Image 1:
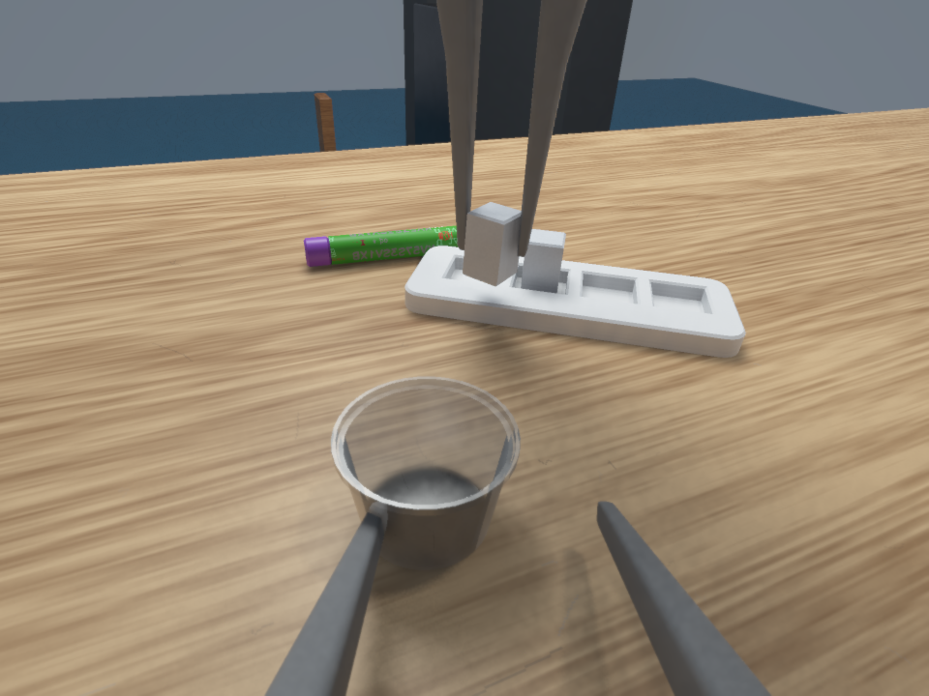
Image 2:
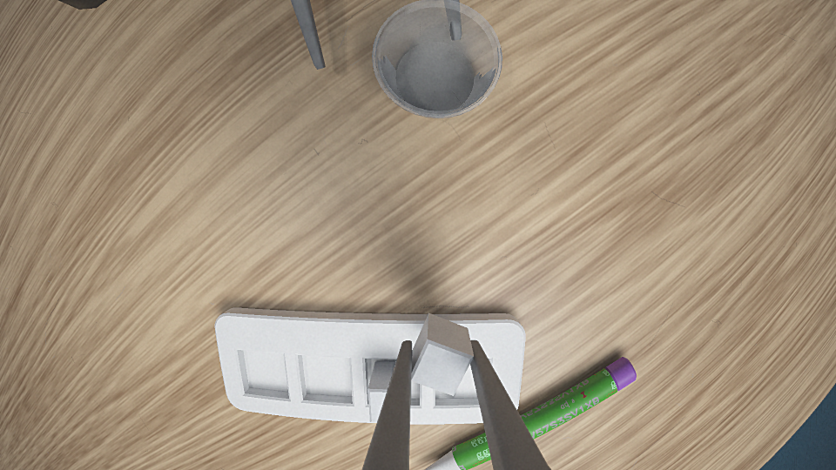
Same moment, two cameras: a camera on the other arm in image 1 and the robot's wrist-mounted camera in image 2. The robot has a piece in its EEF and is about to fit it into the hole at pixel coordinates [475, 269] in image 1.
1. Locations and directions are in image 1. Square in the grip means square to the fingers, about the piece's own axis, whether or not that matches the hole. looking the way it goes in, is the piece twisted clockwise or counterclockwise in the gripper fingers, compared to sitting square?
clockwise

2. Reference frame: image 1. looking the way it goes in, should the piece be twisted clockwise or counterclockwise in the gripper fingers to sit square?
counterclockwise

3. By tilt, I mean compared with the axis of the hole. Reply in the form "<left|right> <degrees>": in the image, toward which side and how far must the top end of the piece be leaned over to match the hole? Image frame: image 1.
left 2

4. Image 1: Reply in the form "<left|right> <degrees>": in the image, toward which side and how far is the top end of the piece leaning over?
right 2

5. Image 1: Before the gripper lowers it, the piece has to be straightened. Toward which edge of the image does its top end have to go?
Left

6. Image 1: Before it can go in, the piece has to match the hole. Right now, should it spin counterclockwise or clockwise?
counterclockwise

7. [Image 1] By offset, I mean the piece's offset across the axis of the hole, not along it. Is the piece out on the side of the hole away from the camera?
No

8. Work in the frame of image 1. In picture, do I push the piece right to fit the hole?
No

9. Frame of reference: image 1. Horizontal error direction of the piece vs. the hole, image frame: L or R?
R
